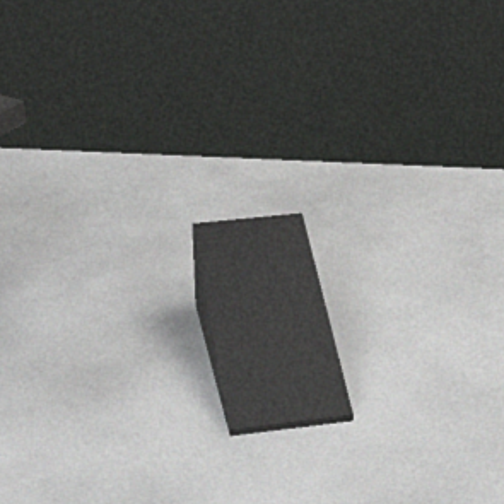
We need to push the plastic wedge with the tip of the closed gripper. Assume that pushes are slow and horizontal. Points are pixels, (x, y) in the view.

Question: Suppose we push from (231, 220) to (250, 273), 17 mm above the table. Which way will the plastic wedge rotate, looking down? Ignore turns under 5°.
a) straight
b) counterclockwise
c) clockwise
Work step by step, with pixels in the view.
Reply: In the view, it goes mostly down.
The center of mass is at (262, 313). Projected to the push's height, it's at (262, 303).
The push's line passes through the center of mass.
Pushing down, through the center of mass, slides it with almost no turn.
Answer: a
